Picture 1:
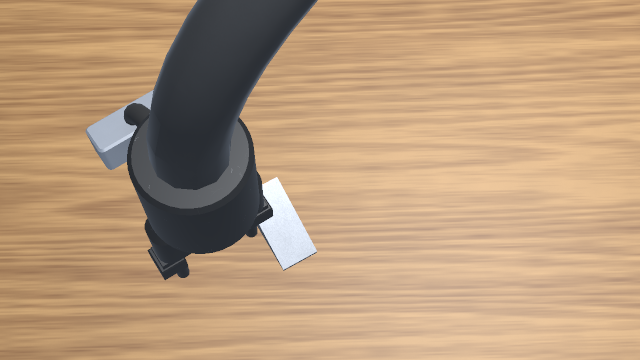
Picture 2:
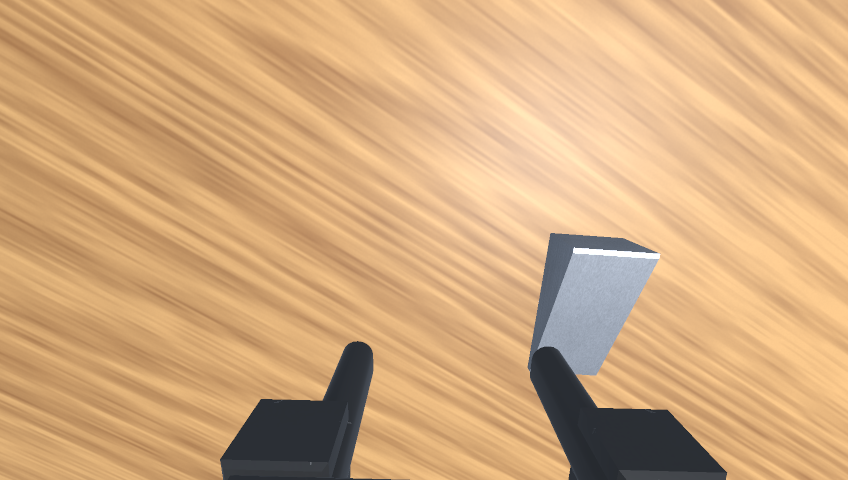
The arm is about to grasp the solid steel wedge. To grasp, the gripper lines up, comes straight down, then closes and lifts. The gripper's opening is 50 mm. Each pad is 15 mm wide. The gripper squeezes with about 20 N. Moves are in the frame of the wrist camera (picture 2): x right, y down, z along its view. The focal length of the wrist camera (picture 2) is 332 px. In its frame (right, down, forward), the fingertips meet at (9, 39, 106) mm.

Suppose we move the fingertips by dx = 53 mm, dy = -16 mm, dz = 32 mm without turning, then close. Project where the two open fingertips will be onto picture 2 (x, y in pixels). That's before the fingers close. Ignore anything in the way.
(513, 294) and (634, 297)

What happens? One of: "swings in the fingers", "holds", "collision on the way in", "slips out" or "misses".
holds
